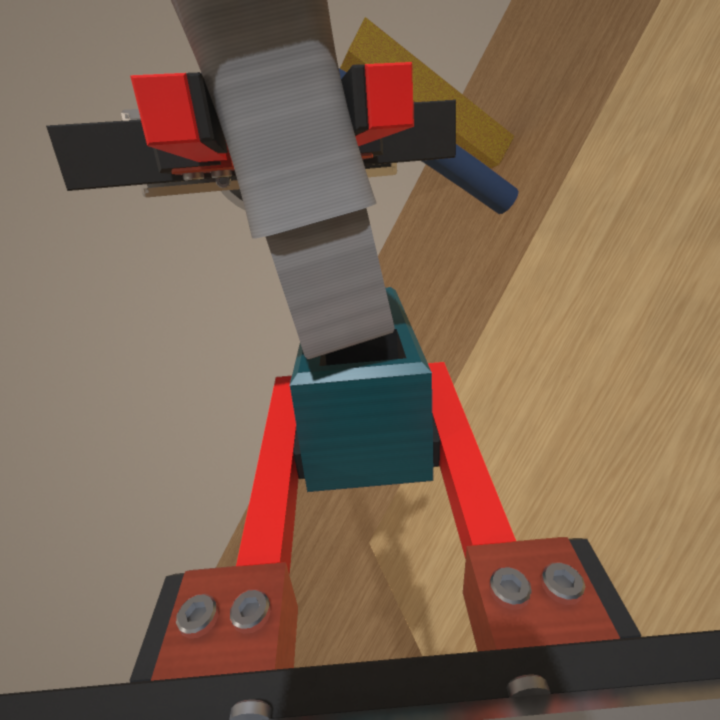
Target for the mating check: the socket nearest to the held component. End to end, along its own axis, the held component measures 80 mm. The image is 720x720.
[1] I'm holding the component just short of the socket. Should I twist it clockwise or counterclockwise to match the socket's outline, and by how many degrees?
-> Clockwise, 10 degrees.
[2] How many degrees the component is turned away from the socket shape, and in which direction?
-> 10° counterclockwise
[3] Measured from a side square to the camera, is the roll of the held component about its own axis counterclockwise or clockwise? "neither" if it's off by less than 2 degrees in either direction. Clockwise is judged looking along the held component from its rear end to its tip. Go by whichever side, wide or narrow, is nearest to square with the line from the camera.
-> counterclockwise
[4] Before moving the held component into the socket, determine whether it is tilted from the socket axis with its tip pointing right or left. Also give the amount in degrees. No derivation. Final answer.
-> right, 10 degrees
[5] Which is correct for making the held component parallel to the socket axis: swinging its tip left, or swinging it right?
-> left
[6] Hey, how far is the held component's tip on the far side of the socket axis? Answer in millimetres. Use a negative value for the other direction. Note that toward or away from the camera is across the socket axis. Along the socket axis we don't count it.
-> -7.2
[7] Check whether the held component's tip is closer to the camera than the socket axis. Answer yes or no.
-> yes
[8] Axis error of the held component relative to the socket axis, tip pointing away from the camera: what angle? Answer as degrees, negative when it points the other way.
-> -1
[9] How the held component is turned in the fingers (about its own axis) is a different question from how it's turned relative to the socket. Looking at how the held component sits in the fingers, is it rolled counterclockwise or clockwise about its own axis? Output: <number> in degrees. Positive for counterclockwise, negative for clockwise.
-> 0
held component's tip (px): [343, 333]
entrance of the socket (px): [361, 345]
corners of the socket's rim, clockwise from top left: [322, 335], [396, 328], [406, 358], [319, 366]
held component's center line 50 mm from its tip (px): [265, 59]
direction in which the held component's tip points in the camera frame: [0.25, 0.89, 0.39]
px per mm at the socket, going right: 4.3
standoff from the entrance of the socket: 6.3 mm
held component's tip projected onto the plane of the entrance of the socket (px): [346, 359]
